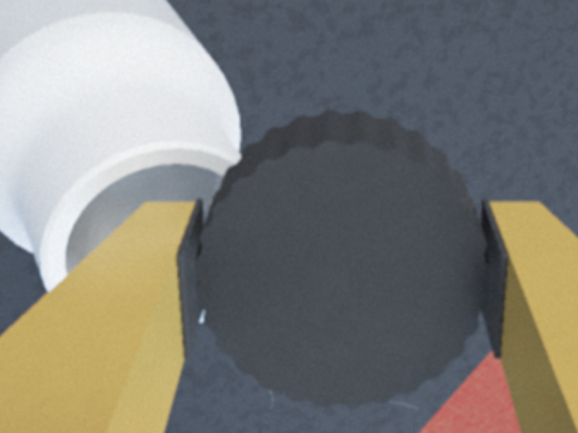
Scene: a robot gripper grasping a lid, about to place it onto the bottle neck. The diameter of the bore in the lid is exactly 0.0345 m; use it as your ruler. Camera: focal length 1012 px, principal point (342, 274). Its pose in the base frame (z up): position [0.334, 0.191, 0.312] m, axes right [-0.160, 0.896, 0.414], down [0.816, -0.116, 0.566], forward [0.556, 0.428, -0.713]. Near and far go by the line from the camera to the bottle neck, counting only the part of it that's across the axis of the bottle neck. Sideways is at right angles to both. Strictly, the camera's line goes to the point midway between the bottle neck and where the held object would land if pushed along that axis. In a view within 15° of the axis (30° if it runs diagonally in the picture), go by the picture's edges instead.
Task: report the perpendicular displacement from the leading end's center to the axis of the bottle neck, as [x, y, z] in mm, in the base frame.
[5.0, -23.0, 0.0]
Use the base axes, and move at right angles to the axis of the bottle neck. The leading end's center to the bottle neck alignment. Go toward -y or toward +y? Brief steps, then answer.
Move to the right ≈ -22.0 mm, along [-0.54, 0.84, 0.00]
Move away from the viewer ≈ -8.2 mm, along [0.84, 0.54, 0.00]
y: -22.0 × 0.84 + -8.2 × 0.54 = -22.9 mm
Answer: -y
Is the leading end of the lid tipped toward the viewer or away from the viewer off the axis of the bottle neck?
away
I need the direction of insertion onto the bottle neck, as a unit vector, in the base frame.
[0.00, 0.00, -1.00]
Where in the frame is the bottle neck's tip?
(162, 248)
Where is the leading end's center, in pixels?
(342, 241)
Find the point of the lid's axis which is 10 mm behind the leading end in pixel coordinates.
(342, 270)
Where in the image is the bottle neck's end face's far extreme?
(212, 315)
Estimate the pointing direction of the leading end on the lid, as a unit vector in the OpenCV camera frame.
[0.00, -0.42, 0.91]
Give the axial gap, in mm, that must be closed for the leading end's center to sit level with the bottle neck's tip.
10.1 mm
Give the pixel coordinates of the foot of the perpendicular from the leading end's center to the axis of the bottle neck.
(183, 289)
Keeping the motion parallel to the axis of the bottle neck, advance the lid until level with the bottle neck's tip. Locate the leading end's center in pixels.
(314, 204)
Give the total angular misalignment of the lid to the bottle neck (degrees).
28°
